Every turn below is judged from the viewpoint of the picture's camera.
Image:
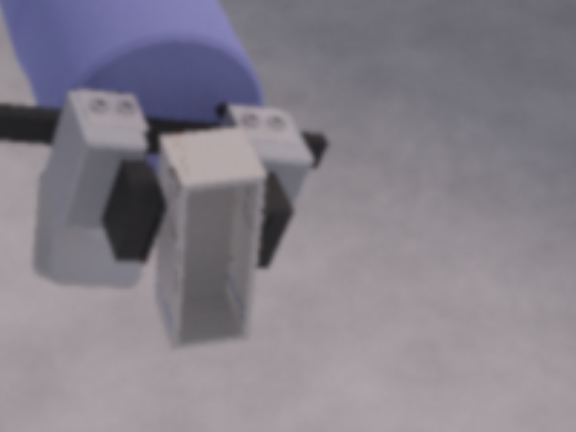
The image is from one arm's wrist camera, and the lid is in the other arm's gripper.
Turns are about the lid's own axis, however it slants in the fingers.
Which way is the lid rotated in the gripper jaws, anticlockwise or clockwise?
Anticlockwise
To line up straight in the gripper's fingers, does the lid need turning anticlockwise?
No
